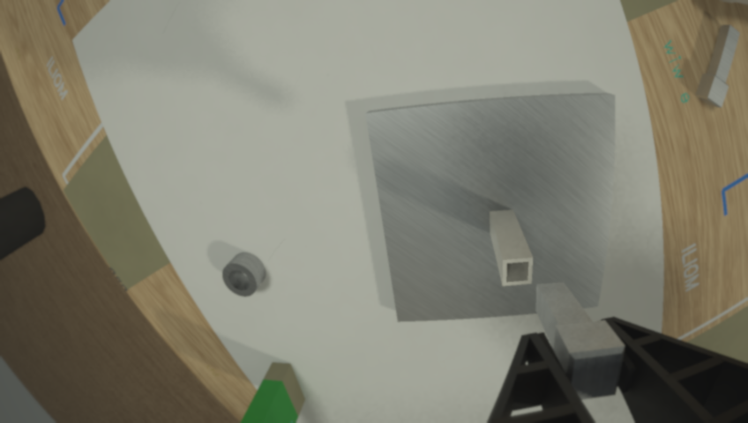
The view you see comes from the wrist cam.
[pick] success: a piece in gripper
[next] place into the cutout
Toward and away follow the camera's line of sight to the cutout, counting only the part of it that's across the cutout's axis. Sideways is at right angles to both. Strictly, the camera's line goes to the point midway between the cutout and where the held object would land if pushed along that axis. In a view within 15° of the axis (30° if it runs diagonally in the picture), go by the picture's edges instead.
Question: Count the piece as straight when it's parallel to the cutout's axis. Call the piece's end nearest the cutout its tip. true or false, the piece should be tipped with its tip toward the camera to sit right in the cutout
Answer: true
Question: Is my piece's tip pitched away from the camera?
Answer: Yes.
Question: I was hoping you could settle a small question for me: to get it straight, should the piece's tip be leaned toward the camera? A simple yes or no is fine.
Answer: Yes
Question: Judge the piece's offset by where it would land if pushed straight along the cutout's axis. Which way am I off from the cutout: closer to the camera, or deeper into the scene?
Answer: Closer to the camera.
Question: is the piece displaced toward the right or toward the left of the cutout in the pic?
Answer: toward the right
